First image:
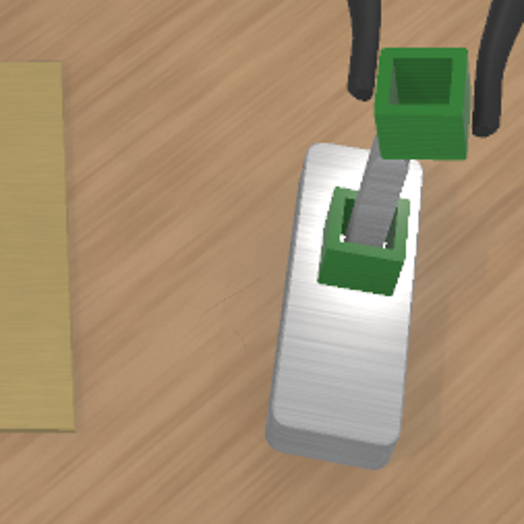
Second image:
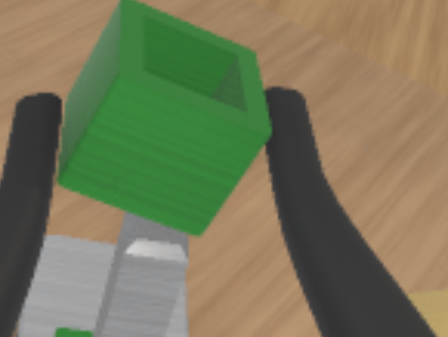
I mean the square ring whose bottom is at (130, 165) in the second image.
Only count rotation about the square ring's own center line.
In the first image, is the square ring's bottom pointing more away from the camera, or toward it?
Away
